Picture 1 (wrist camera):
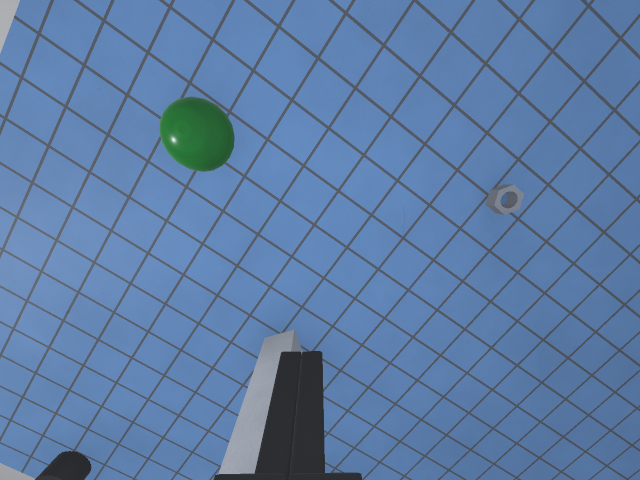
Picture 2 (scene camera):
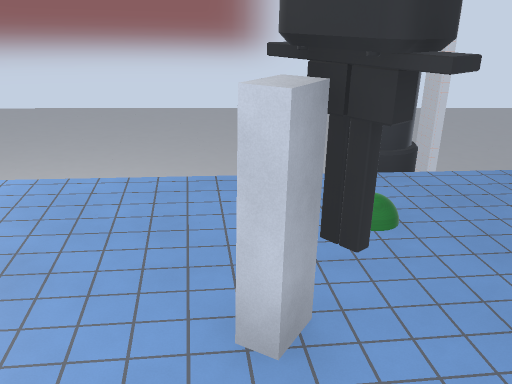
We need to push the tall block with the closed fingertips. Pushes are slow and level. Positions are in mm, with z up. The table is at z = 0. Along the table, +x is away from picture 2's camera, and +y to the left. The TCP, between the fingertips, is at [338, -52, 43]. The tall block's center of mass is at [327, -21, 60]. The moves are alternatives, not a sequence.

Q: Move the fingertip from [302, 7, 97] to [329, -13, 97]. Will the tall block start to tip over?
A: Yes.

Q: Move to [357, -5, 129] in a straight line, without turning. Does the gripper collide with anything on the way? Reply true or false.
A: true

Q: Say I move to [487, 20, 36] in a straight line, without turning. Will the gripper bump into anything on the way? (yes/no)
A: no

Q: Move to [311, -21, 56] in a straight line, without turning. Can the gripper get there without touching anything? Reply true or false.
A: false
